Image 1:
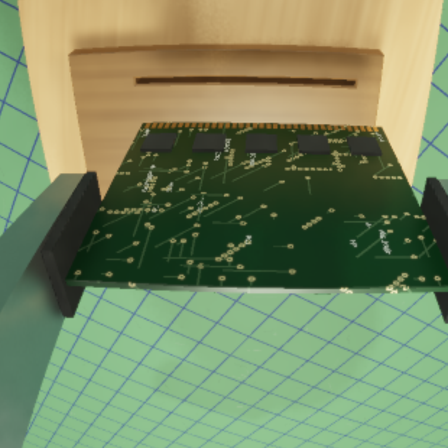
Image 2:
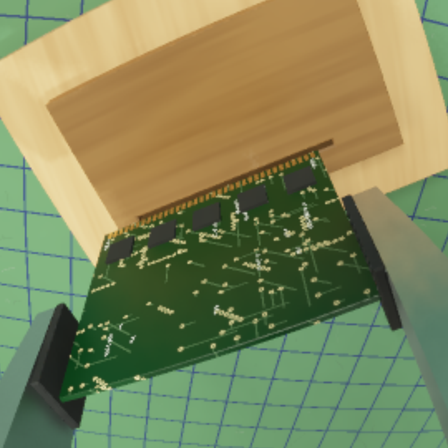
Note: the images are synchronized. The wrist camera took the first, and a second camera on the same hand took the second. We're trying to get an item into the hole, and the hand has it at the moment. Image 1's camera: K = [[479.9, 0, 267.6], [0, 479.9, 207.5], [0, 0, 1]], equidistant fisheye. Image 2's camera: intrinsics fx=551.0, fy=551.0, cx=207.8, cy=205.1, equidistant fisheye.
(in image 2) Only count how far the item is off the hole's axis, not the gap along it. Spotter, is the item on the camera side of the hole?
Yes
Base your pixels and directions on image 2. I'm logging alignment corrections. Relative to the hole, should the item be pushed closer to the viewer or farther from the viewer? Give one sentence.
It should be pushed farther from the viewer.
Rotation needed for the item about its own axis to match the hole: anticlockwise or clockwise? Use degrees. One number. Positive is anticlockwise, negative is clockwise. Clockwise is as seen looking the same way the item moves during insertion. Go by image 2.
0.0
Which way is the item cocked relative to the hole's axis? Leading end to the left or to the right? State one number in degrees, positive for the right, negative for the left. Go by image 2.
0.0
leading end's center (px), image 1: (262, 125)
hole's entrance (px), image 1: (244, 80)
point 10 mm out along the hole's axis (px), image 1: (243, 91)
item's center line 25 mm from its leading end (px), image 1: (261, 165)
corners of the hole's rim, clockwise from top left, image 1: (138, 78), (352, 80), (352, 86), (138, 84)
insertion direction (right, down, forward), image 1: [0.00, -0.56, 0.83]
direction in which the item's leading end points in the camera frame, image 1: [0.00, -0.56, 0.83]
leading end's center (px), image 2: (208, 195)
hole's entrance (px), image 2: (233, 182)
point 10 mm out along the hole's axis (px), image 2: (234, 196)
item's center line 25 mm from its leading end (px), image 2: (208, 239)
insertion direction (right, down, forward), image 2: [0.00, -0.48, 0.88]
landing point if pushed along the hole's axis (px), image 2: (208, 170)
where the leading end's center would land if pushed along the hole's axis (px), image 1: (262, 102)
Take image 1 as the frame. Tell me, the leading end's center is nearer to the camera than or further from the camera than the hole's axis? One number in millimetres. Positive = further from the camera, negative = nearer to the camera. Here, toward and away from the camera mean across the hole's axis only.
7.3
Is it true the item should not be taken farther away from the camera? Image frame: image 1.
Yes
